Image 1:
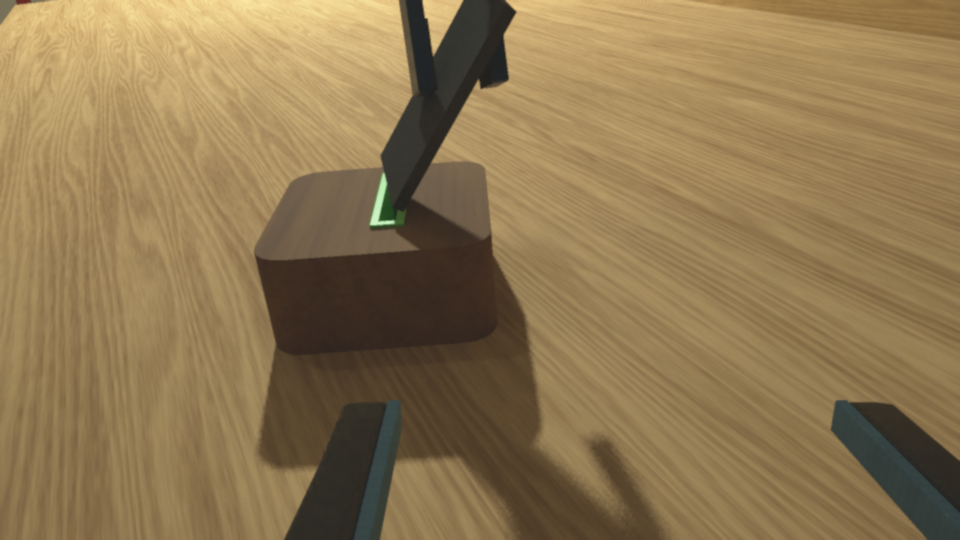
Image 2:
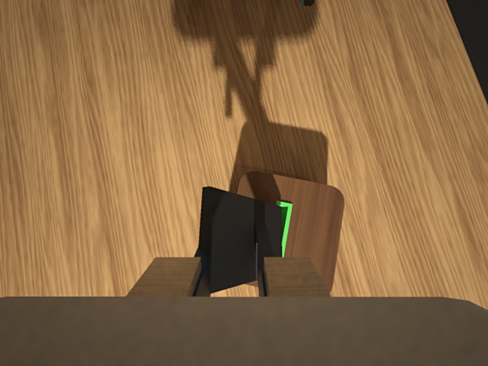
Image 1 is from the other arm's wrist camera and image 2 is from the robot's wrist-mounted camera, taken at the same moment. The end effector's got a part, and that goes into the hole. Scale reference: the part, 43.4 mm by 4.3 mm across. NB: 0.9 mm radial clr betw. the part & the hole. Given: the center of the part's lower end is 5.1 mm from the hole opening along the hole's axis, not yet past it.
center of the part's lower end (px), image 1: [390, 182]
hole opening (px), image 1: [392, 195]
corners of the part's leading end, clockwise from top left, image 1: [379, 156], [390, 160], [403, 212], [391, 207]
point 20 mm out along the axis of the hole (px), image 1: [384, 142]
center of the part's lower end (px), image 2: [279, 238]
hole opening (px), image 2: [278, 237]
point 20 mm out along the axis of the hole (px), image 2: [283, 240]
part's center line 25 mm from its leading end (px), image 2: [261, 238]
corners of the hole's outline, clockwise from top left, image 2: [279, 204], [288, 206], [277, 271], [268, 269]
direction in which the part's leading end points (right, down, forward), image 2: [0.55, 0.20, 0.81]
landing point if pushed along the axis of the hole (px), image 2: [278, 237]
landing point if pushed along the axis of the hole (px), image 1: [392, 195]
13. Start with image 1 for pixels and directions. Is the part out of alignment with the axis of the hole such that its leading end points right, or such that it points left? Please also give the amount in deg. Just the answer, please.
34° left
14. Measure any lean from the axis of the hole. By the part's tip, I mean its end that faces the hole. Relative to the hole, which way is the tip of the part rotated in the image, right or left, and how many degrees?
Left, 34 degrees
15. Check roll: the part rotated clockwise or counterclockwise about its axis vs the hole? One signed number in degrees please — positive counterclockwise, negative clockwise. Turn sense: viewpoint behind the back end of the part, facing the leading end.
11
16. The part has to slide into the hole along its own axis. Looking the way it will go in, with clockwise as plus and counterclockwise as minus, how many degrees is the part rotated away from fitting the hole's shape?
-11°
